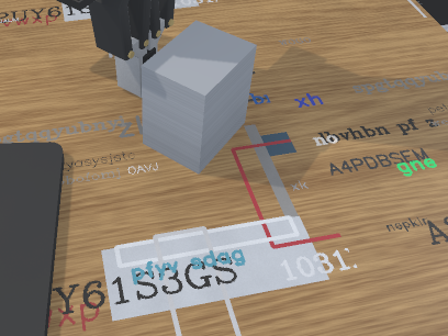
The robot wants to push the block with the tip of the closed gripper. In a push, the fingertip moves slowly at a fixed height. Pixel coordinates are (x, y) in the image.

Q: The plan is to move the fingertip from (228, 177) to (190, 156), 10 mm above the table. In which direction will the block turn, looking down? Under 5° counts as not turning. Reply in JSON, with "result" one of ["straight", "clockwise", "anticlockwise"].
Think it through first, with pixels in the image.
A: In the image, it goes mostly left.
The center of mass is at (197, 96). Projected to the push's height, it's at (195, 122).
The push's line passes below the center of mass.
Pushing left, below the center of mass, turns it clockwise.
Answer: {"result": "clockwise"}
